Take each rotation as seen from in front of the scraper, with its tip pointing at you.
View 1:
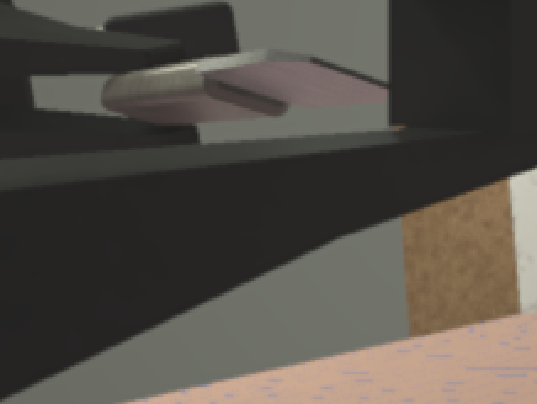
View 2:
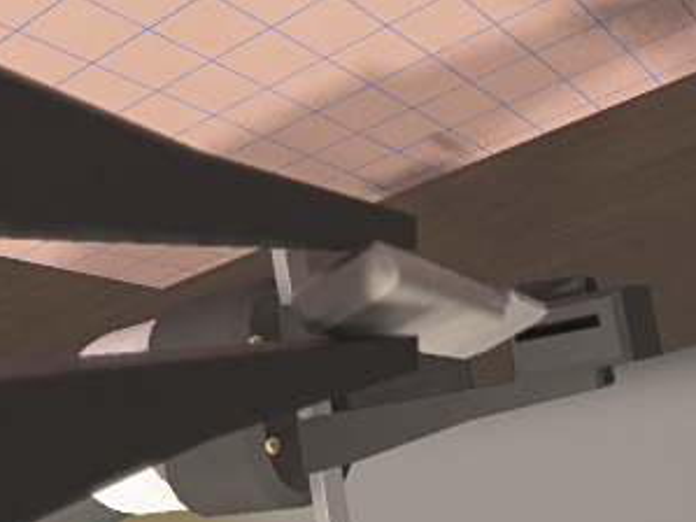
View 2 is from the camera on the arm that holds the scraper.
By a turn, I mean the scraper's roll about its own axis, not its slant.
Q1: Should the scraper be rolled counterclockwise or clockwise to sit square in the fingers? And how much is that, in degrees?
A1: Counterclockwise, 28.8°

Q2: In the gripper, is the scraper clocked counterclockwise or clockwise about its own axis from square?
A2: Clockwise
